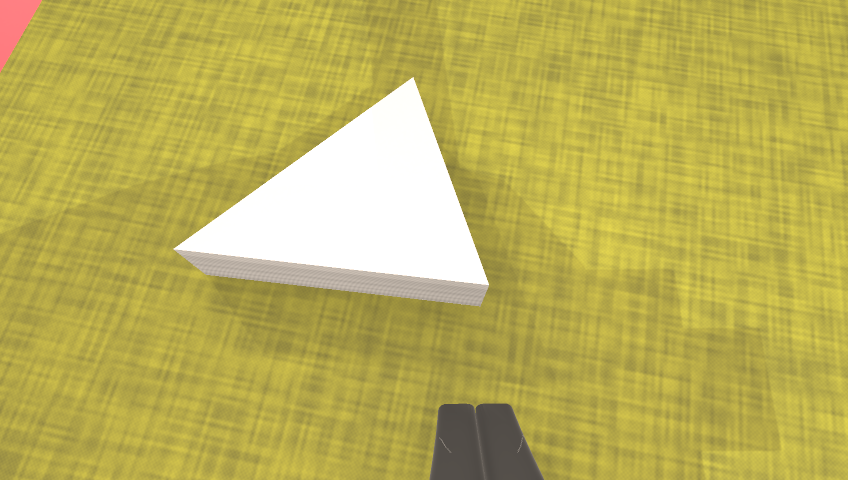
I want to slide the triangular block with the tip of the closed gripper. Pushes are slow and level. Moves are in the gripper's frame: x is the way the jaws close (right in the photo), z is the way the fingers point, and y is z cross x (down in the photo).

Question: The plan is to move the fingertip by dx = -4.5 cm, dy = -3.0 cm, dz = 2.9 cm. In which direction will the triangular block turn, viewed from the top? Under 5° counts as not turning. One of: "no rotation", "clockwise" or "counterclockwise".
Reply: clockwise
